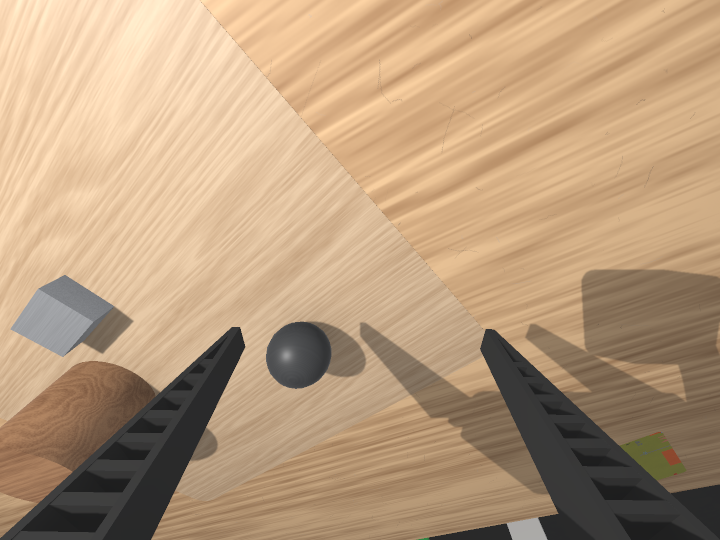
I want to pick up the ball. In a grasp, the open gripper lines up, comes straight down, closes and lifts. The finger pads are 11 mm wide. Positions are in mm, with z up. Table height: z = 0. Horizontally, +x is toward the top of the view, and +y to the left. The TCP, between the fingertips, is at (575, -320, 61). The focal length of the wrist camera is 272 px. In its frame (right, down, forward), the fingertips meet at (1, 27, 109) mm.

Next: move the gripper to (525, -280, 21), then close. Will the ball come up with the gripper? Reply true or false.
true

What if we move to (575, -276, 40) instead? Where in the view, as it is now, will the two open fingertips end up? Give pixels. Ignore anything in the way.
(169, 305) and (372, 306)

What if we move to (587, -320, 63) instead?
(234, 316) and (491, 318)
